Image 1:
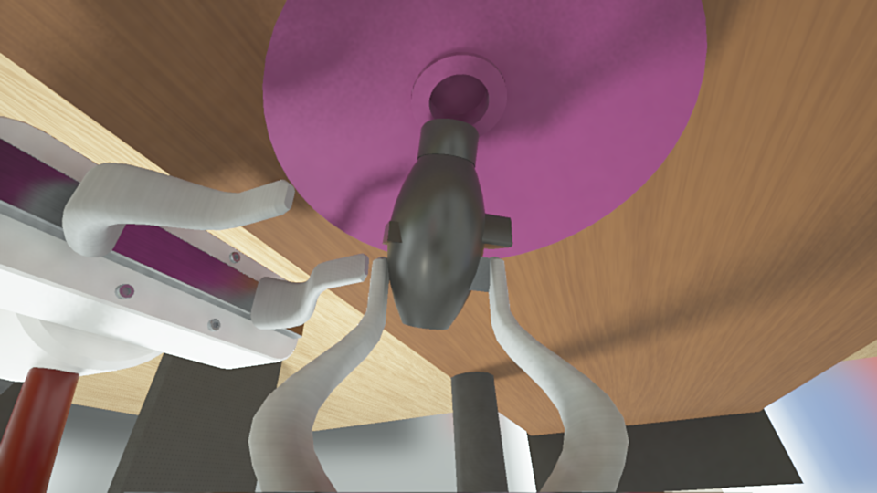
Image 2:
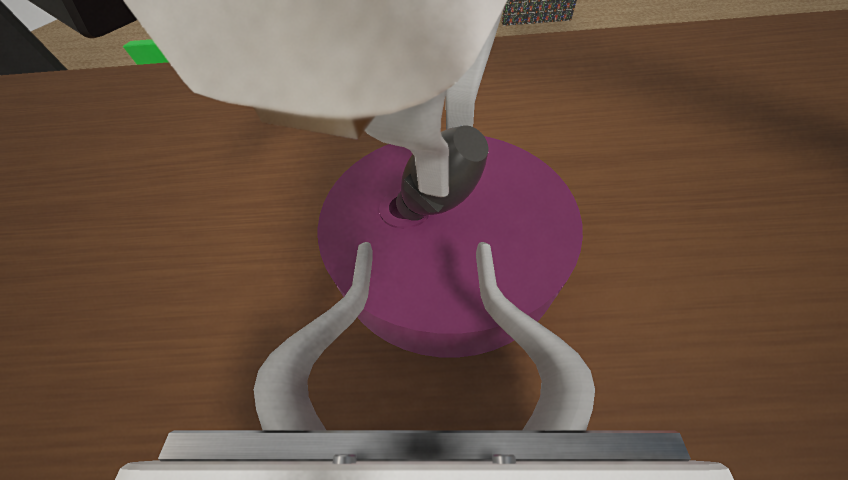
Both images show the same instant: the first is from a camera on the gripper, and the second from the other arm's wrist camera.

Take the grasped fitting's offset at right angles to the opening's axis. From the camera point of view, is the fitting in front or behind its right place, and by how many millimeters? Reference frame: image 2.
In front, 5.4 mm
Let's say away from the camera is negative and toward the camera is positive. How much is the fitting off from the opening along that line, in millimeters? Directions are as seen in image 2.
+5.4 mm
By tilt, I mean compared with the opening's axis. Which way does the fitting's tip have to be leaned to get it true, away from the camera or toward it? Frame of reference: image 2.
Toward
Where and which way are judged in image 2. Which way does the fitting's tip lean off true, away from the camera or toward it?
Away
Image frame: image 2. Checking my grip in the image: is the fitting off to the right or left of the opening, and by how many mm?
Right, 3.7 mm
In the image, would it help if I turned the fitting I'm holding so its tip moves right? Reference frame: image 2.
Yes
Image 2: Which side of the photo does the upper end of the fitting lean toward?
The right.
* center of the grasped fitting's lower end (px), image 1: [450, 130]
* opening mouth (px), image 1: [459, 103]
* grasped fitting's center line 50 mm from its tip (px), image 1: [430, 287]
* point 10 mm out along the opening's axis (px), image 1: [461, 122]
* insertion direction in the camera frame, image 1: [-0.04, -0.81, 0.58]
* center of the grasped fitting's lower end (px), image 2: [411, 204]
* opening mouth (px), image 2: [405, 206]
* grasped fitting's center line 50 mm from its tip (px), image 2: [455, 159]
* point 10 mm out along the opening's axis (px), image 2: [403, 193]
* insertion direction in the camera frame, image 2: [0.06, 0.61, 0.79]
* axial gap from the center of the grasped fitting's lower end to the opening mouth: 5.9 mm
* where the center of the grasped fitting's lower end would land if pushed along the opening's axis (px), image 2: [412, 212]
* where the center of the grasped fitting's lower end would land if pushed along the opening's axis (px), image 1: [449, 119]
